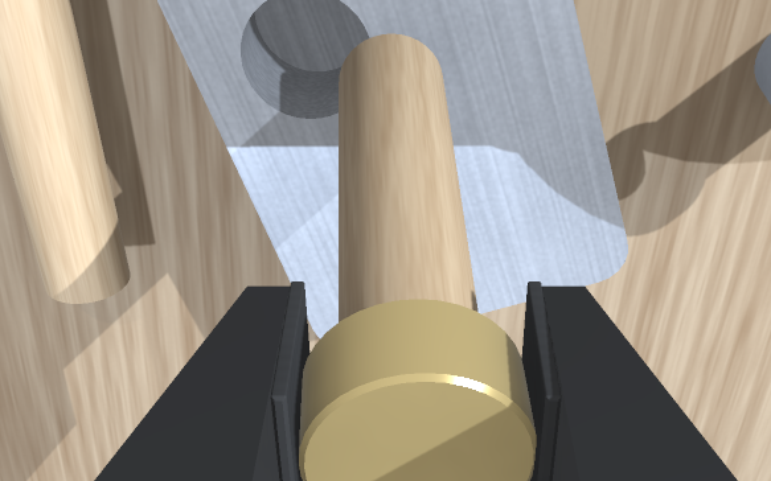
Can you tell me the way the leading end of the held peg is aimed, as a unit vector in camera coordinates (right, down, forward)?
[-0.05, -0.69, 0.72]
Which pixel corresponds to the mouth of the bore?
(306, 56)
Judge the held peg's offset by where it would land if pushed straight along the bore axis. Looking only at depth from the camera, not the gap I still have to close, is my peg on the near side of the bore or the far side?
It's on the far side.
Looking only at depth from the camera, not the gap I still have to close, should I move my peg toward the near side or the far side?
Toward the near side.
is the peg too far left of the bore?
no
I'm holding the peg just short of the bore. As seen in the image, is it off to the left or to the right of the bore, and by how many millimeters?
To the right, 11.8 mm
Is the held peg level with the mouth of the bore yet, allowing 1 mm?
Yes
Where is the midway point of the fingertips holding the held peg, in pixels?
(416, 340)
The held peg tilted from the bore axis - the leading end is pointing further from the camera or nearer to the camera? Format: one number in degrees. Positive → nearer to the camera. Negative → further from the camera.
4
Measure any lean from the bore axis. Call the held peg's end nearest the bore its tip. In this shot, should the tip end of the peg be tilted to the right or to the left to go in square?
It should be tilted to the right.
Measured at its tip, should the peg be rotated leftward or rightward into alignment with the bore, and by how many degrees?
Rightward, 3°
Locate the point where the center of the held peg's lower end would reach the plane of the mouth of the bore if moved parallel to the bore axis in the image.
(391, 81)
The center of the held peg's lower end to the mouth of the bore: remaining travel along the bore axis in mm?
0.8 mm
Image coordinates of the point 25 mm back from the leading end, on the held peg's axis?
(398, 182)
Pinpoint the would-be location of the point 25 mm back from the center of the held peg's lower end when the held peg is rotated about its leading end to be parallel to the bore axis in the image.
(389, 168)
